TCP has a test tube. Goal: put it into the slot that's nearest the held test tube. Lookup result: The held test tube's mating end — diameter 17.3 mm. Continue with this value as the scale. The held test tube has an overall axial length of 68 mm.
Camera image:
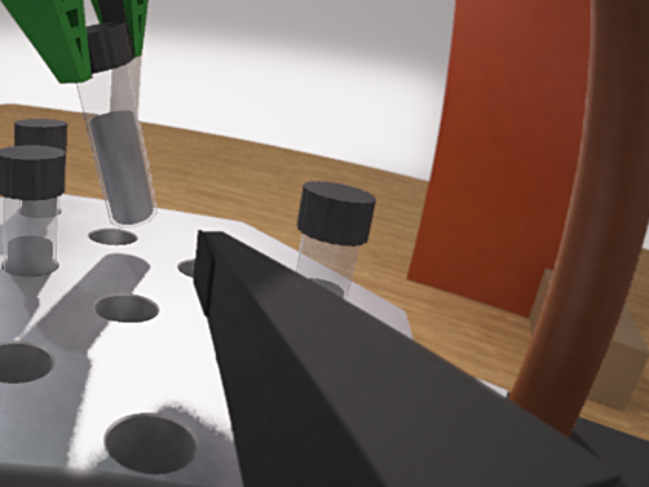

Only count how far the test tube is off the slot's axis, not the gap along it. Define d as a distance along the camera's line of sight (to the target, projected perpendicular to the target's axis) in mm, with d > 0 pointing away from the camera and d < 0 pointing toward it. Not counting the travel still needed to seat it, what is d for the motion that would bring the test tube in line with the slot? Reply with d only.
10.8
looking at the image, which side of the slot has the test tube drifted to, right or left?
right
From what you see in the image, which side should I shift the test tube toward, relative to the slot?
The left
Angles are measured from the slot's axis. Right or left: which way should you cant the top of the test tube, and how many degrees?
Right, 15 degrees
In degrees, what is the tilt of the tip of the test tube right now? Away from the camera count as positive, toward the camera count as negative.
+8°
